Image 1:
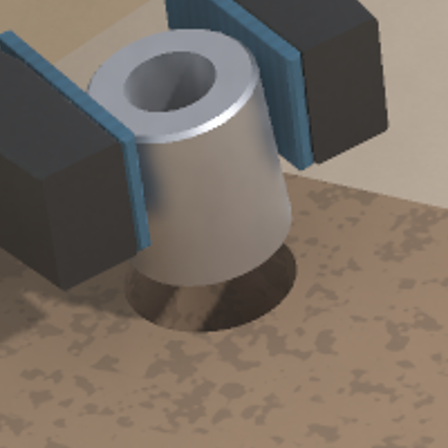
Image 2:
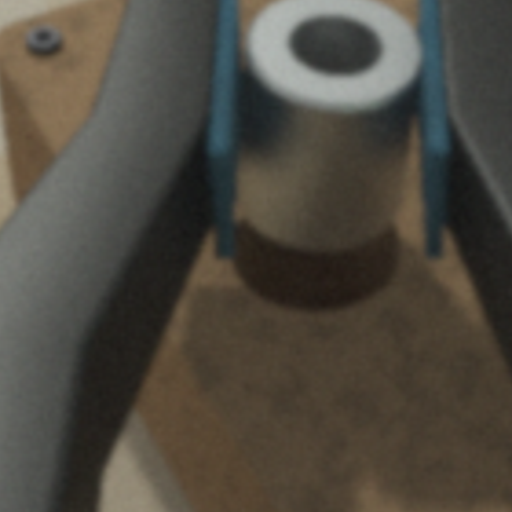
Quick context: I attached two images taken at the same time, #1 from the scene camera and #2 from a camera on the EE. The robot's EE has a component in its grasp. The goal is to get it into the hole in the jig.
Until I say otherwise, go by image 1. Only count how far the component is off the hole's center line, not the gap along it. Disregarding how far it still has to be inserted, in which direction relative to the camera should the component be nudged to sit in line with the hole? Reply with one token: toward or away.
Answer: away

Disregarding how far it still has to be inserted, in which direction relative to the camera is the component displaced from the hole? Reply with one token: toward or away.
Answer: toward

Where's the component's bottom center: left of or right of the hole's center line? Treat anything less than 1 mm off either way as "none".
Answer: none

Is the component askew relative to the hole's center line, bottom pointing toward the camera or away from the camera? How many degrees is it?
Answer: Away, 2°

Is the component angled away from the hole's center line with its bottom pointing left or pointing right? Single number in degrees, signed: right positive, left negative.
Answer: 5

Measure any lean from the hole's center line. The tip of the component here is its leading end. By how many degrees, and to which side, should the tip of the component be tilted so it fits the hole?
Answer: 5° to the left
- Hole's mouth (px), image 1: (210, 276)
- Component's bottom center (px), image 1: (207, 228)
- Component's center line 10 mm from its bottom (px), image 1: (187, 148)
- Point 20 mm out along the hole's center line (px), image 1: (186, 110)
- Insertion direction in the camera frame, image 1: [0.12, 0.72, 0.68]
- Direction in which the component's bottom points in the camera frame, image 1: [0.21, 0.68, 0.70]
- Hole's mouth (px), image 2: (315, 246)
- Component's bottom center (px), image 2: (317, 187)
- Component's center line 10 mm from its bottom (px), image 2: (327, 111)
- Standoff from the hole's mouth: 7 mm
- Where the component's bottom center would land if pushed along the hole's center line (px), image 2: (317, 237)
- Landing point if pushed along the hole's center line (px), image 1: (215, 283)
